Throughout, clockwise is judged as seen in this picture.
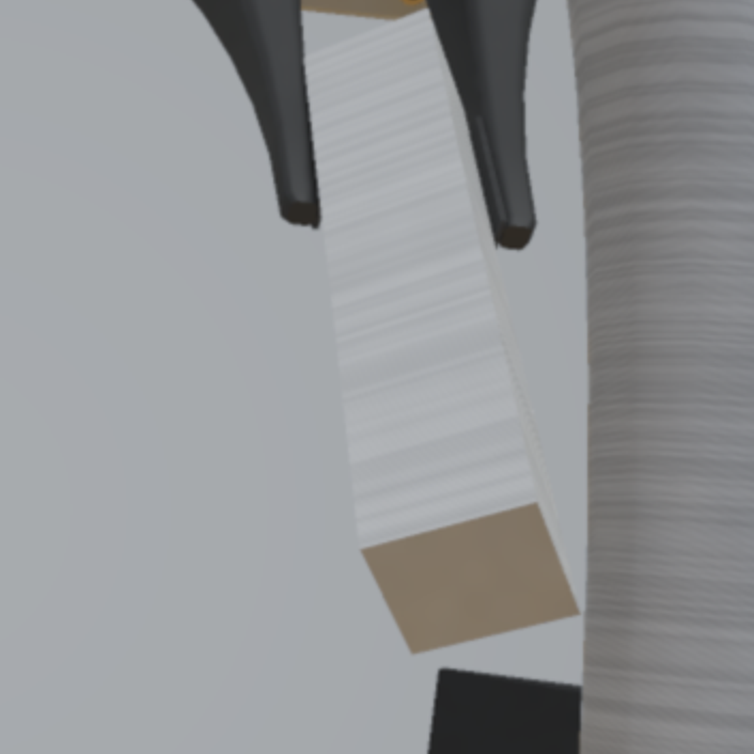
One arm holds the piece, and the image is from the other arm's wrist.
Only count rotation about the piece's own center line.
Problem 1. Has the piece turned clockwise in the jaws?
No
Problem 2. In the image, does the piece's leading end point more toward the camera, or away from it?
Toward
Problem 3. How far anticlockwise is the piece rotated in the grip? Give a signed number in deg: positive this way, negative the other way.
32
